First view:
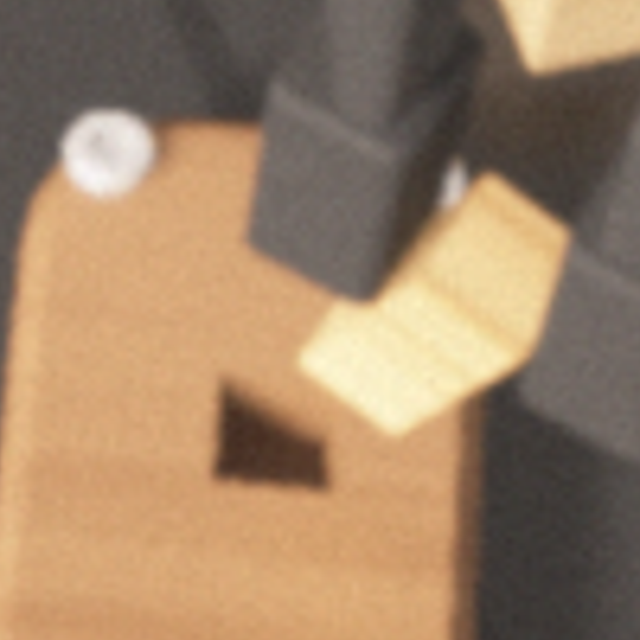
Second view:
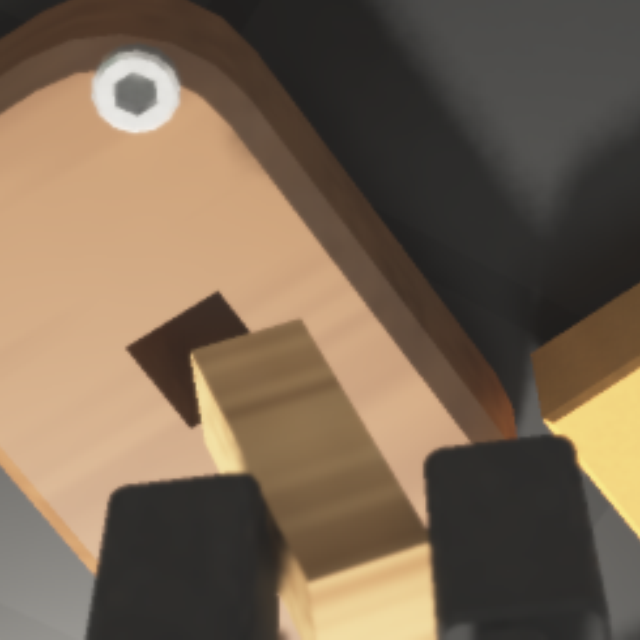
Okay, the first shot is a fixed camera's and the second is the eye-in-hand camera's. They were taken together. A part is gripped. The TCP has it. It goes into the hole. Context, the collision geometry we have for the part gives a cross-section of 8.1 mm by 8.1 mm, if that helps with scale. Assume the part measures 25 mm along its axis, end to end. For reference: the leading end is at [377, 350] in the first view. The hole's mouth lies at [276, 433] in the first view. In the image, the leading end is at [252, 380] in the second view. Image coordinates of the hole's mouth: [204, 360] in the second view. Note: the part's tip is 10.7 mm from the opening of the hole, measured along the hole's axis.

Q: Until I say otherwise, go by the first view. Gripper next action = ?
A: Swing the part's tail end 14 degrees to the left and 14 degrees further from the camera, pivoting on its leading end. Twist it 27 degrees anticlockwise, as seen from its tail end. Shift the part 6 mm to the left and 2 mm nearer to the camera. Then guide it straight in.
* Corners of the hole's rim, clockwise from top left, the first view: [219, 374], [340, 386], [333, 493], [210, 481]
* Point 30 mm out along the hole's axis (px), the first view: [321, 209]
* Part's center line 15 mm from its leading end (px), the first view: [451, 302]
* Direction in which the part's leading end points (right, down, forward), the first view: [-0.23, 0.20, 0.95]
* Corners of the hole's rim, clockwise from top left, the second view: [124, 347], [218, 290], [283, 373], [190, 429]
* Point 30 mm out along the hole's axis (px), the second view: [179, 595]
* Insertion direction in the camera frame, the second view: [-0.03, -0.35, 0.94]
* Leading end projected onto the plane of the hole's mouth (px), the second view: [257, 309]
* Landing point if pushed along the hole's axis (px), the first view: [359, 425]
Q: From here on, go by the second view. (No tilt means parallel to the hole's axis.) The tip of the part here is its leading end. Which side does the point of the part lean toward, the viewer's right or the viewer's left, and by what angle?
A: The viewer's left, 20°
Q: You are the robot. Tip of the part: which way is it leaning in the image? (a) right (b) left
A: b
